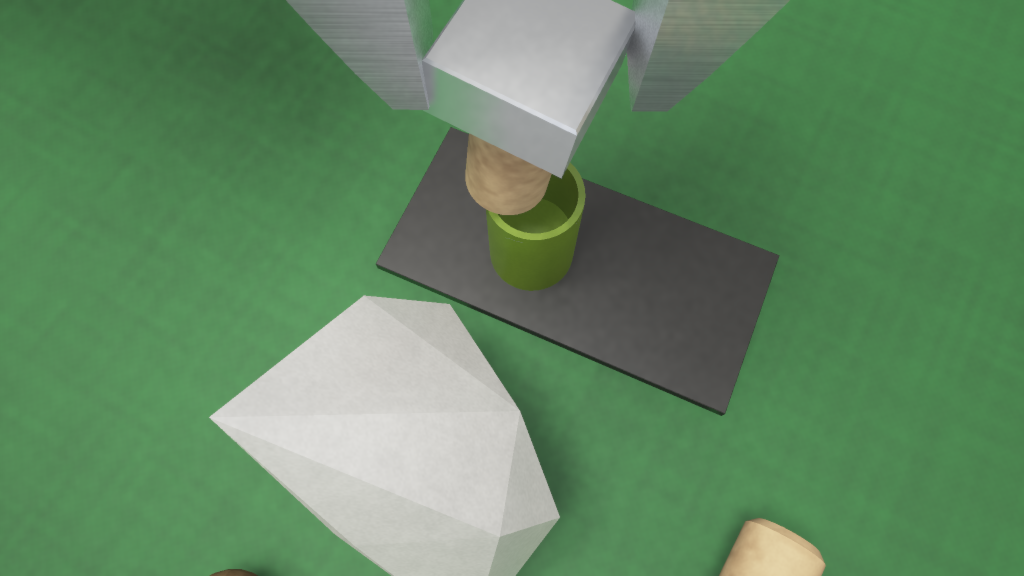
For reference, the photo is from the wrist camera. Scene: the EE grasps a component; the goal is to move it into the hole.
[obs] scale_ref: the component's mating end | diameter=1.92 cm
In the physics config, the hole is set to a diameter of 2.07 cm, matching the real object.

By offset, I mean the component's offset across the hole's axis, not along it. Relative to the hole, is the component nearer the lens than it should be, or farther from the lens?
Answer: Farther
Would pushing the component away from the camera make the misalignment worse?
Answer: Yes
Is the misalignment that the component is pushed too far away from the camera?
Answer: Yes
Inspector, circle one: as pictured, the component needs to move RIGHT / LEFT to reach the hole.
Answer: Right
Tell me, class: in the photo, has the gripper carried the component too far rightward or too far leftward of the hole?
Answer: It has carried it too far leftward.
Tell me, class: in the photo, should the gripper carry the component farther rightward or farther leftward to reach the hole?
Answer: It should carry it farther rightward.
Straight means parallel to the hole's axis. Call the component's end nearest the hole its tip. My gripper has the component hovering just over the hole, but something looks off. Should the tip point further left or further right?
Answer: Further right.
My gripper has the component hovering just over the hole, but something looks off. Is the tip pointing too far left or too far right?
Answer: Too far left.
